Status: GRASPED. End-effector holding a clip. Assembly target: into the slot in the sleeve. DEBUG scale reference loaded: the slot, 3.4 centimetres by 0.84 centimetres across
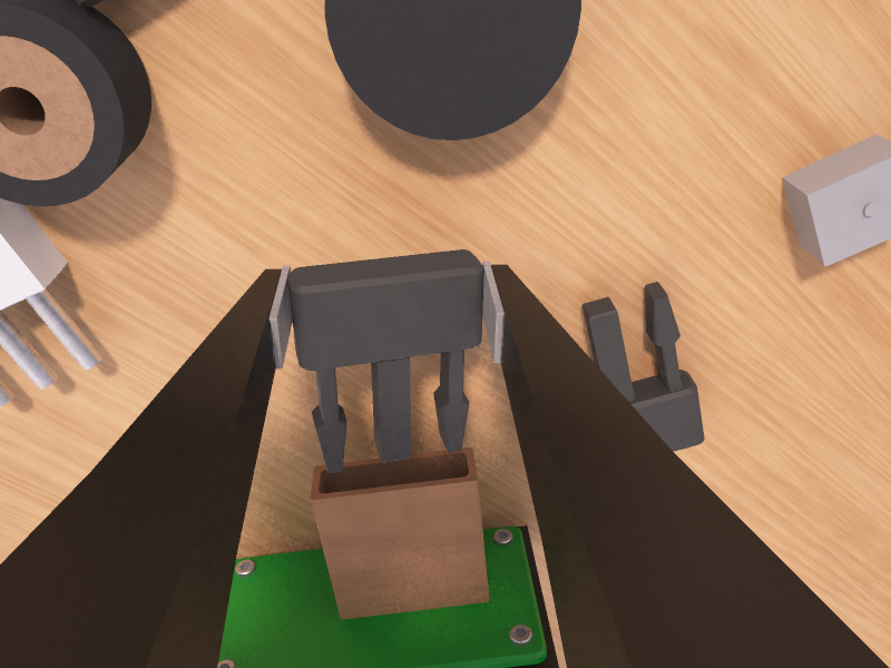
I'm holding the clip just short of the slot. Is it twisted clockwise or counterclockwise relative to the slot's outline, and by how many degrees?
Counterclockwise, 12 degrees.
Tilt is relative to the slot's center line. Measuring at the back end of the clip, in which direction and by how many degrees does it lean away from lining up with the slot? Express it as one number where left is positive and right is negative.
-6°
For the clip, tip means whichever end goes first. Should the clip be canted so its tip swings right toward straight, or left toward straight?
Right
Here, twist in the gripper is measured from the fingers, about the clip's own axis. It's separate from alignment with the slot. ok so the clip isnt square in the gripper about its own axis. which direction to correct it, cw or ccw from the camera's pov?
cw
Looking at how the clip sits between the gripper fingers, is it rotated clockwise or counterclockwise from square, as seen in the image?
Counterclockwise
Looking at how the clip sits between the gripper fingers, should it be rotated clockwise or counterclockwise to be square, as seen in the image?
Clockwise
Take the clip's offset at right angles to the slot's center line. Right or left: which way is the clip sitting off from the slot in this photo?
right
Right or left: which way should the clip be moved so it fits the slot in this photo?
left
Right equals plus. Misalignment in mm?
0.6 mm
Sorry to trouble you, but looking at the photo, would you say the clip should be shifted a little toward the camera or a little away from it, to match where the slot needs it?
away
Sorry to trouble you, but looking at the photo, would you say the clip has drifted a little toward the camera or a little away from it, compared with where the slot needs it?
toward
